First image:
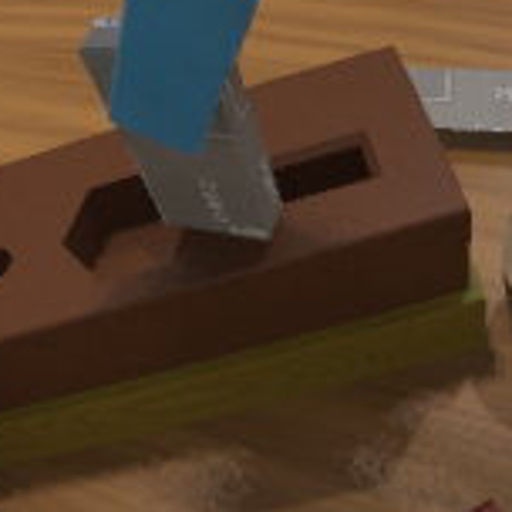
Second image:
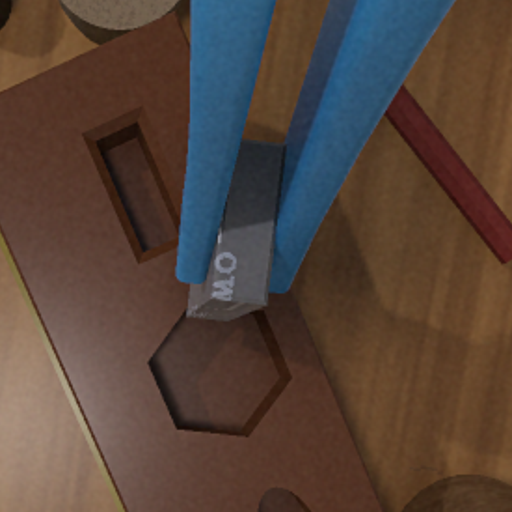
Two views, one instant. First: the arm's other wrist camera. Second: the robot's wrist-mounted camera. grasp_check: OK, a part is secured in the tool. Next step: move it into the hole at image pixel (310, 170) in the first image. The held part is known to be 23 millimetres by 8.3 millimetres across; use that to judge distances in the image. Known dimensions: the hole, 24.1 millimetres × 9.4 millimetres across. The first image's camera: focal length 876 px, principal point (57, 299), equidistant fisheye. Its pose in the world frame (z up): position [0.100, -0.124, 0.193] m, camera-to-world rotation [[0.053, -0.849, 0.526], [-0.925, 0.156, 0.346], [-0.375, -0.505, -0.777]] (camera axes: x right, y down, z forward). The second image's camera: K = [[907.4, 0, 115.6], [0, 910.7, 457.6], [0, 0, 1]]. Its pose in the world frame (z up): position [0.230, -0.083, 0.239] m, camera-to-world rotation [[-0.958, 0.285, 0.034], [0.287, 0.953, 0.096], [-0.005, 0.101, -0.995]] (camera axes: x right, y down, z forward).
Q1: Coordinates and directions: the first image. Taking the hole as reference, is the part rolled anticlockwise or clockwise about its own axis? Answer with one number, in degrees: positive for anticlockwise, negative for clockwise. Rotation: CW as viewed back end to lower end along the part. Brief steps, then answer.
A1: Across its lower end, its midline runs from (174, 209) to (273, 225)
Matched to the hole, that would run from (171, 231) to (274, 201)
So it's rolled about 30° clockwise
Answer: -30

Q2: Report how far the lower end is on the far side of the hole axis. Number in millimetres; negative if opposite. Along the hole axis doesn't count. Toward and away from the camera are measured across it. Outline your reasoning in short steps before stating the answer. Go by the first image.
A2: Lower end at (223, 216), hole at (310, 170)
Gap along the axis ≈ 2.4 mm
Pushed straight in, it lands at (225, 223)
Its miss has a component of 25.4 px nearer to the camera
Scale that way ≈ 3.84 px/mm
Offset = 25.4 / 3.84 = 6.6 mm
Answer: -6.6
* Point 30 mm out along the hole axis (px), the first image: (283, 67)
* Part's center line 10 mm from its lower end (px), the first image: (211, 186)
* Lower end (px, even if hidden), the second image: (213, 261)
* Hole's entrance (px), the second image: (140, 185)
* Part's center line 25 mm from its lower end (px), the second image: (228, 244)
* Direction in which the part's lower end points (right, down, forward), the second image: [0.00, -0.10, 0.99]
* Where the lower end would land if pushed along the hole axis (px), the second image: (212, 262)
